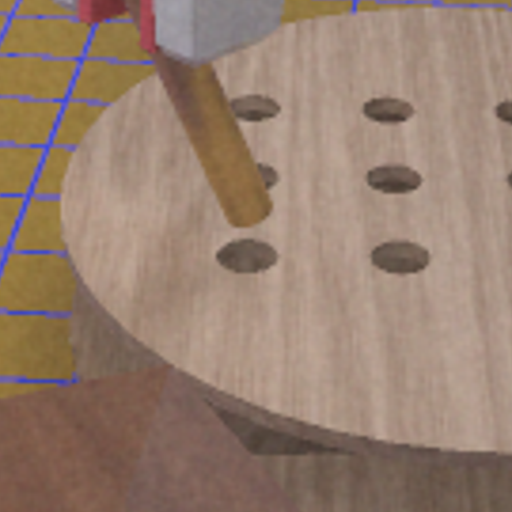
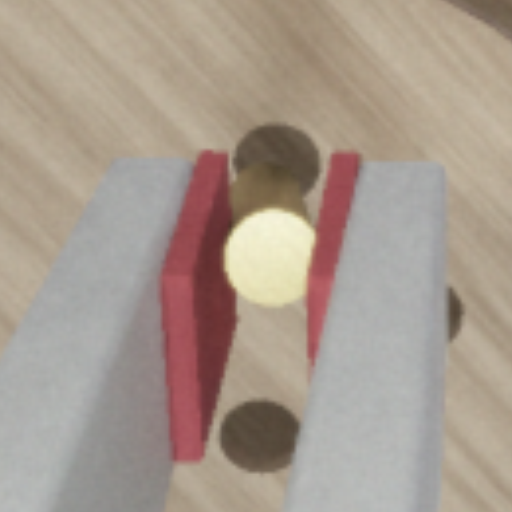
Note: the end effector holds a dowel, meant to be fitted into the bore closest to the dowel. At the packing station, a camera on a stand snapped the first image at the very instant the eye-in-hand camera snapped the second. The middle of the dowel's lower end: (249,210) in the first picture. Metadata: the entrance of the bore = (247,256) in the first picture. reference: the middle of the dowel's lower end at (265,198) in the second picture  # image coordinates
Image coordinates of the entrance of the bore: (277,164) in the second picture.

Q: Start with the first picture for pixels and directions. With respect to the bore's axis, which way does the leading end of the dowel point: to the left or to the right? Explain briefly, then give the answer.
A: Leading end at (249,210)
20 mm back along its center line: (196,94)
If it were straight, that would be at (247,71)
The difference has a component of 51.2 px to the left
At about 8.3 px/mm, that's 51.2 / 8.3 = 6.2 mm
Its back end leans asin(6.2 / 20) = 18° that way, so its leading end points to the right
=> Right
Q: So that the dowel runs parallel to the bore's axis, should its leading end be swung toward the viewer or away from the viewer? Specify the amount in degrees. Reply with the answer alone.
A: 10° toward
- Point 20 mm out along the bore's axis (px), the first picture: (245,122)
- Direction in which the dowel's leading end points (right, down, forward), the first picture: [0.22, 0.66, 0.72]
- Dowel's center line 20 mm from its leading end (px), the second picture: (268,220)
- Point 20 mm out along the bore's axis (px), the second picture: (254,262)
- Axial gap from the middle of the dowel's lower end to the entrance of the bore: 7.2 mm
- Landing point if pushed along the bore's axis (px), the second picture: (273,165)
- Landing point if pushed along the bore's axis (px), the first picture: (250,256)
